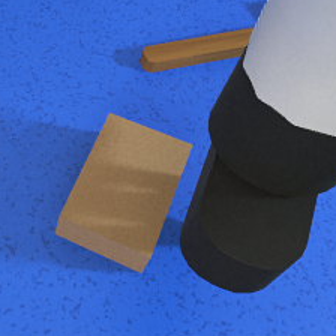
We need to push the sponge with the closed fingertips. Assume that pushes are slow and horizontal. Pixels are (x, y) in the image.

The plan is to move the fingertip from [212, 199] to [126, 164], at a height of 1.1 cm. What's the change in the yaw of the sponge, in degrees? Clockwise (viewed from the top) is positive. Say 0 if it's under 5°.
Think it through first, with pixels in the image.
In the image, it goes mostly left.
The center of mass is at [124, 188].
The push's line passes above the center of mass.
Pushing left, above the center of mass, turns it counterclockwise.
Answer: -25
